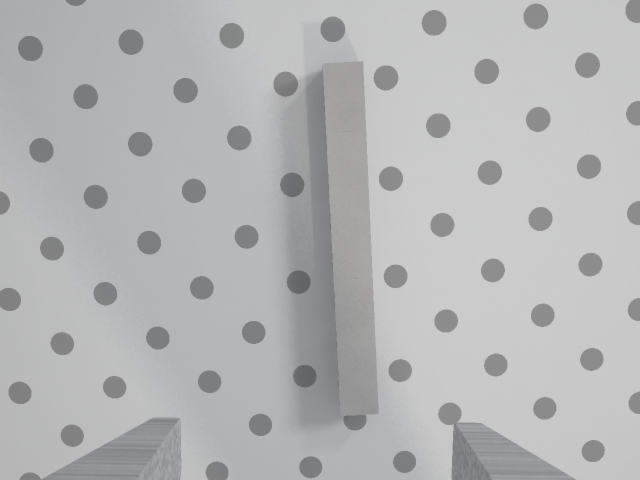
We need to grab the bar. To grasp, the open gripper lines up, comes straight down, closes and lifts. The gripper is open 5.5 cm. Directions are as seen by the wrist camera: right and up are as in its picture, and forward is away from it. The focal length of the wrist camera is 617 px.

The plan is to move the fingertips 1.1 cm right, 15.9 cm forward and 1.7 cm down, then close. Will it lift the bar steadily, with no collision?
Yes.

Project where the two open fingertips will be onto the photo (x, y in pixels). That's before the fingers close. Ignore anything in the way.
(282, 367) and (401, 369)

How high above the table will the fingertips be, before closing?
0.8 cm

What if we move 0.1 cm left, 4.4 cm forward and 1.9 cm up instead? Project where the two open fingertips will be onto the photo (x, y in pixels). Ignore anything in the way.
(213, 322) and (414, 325)

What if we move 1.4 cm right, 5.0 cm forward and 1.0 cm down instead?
(270, 423) and (464, 426)
